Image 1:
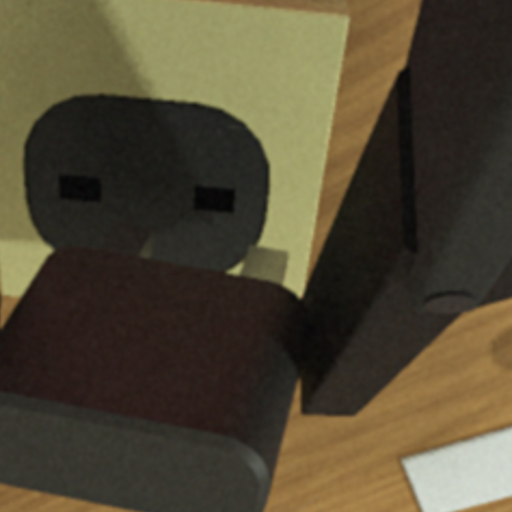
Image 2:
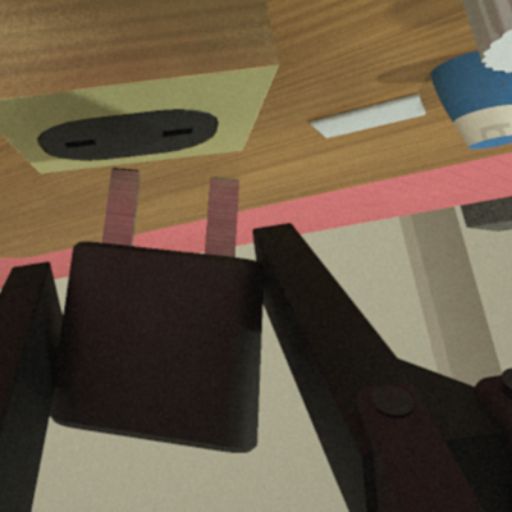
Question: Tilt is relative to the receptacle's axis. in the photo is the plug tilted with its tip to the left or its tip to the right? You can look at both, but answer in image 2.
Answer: right

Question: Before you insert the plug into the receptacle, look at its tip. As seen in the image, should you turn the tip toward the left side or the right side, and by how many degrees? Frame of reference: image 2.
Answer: The left side, 12.2 degrees

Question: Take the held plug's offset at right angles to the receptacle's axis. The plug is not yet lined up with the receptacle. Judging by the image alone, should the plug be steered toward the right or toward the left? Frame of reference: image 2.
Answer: Toward the left

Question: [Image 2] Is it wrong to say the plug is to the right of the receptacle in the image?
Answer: No

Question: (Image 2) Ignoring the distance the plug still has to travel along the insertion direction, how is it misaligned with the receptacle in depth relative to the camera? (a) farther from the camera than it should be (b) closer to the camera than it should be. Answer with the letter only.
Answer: a

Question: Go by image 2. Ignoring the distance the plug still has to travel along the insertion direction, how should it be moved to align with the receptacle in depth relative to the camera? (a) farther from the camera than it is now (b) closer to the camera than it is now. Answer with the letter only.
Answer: b
